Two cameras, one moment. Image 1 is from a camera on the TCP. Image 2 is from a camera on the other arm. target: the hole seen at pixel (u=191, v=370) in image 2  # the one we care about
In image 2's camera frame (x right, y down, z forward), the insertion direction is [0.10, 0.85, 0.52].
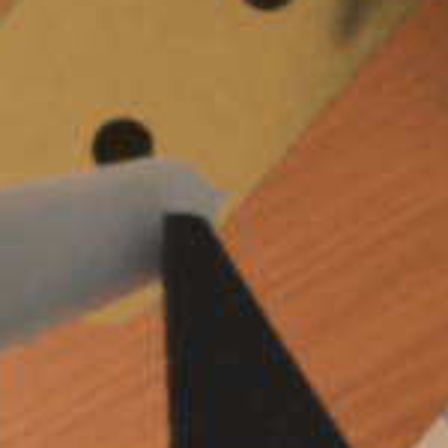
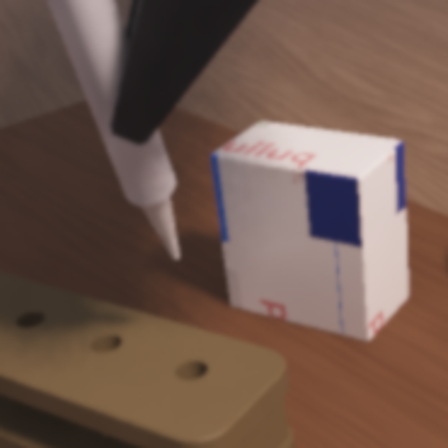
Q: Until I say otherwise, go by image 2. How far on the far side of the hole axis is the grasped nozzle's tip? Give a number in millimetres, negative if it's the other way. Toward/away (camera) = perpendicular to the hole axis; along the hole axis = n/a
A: 8.3
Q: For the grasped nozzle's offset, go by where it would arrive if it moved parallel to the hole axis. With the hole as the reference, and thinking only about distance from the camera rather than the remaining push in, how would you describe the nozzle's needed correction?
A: Closer to the camera
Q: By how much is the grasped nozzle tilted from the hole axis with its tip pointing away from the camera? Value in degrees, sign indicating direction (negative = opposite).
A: 20
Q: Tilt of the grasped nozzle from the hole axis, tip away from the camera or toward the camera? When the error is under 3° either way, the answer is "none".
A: Away
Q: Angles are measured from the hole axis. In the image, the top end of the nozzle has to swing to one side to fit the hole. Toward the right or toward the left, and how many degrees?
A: Toward the right, 7°
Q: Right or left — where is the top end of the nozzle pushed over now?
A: It is pushed over to the left.
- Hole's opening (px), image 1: [123, 149]
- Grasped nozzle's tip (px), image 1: [223, 195]
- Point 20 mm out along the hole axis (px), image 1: [129, 188]
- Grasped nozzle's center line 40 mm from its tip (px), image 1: [69, 245]
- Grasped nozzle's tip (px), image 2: [176, 257]
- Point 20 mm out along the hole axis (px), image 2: [176, 284]
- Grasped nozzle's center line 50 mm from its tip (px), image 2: [100, 51]
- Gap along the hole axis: 21.4 mm
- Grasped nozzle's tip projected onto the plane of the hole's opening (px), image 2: [191, 347]
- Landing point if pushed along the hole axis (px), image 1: [204, 153]
